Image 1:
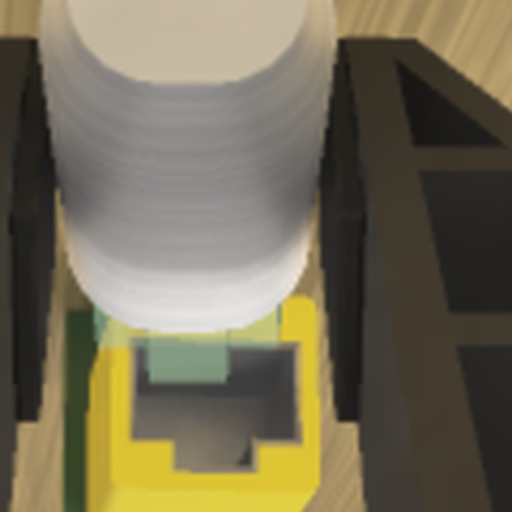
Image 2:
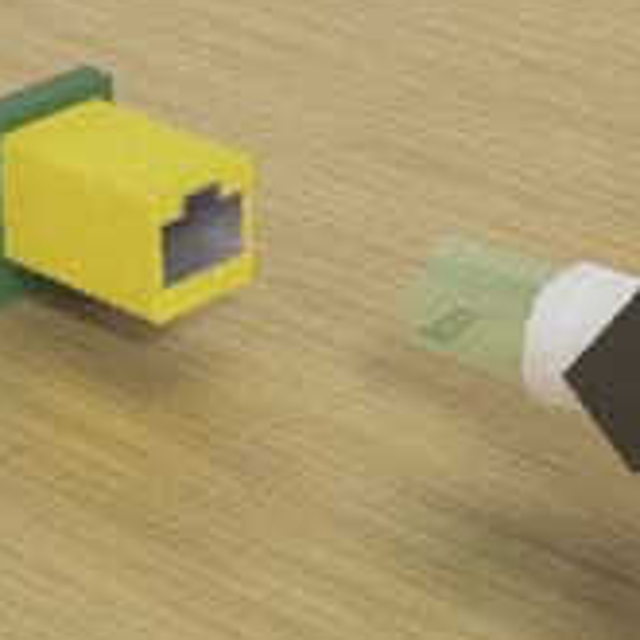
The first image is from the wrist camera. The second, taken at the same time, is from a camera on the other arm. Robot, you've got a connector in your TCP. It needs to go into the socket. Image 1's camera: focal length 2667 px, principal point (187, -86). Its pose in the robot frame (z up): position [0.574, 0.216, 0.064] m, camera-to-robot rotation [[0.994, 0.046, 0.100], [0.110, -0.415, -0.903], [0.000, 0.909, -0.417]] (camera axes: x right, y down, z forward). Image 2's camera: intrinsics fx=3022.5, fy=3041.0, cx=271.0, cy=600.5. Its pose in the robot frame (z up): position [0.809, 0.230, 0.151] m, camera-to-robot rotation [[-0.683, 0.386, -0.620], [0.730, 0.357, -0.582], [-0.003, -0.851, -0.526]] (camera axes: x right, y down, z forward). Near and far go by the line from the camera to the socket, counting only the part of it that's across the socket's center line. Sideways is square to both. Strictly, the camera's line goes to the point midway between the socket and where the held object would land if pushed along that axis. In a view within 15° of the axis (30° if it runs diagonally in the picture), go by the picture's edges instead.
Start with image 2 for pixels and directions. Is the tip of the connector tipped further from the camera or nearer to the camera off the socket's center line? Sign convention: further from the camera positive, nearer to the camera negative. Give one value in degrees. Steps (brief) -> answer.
If it were straight, the connector would be seen about 55° from end-on
It's seen about 60° from end-on
Its rear end leans 60 - 55 = 5° further from the camera, so its tip points nearer to the camera
Final answer: -5
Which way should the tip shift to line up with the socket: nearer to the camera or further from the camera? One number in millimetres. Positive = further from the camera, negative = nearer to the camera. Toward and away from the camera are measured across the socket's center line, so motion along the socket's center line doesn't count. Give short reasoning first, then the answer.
Image 2: tip at (434, 290), socket at (202, 239)
Image 1: tip at (187, 298), socket at (215, 391)
Let g be the gap along the axis, d the offset away from image 2's camera, and s the offset downward in image 2
s ≈ -3.9 mm
In image 2 it looks 24.1 mm out along the axis: 0.77 g + 0.64 d = 24.1
In image 1 it looks -4.2 mm across the axis (right is positive): -0.99 d + 0.13 s = -4.2
Solving: g = 28.2 mm, d = 3.7 mm
Final answer: -3.7
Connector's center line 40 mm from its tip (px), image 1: (187, 74)
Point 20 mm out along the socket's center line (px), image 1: (250, 316)
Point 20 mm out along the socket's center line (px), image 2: (340, 294)
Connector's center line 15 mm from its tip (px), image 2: (557, 329)
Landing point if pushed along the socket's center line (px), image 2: (236, 212)
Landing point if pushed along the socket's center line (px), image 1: (145, 406)
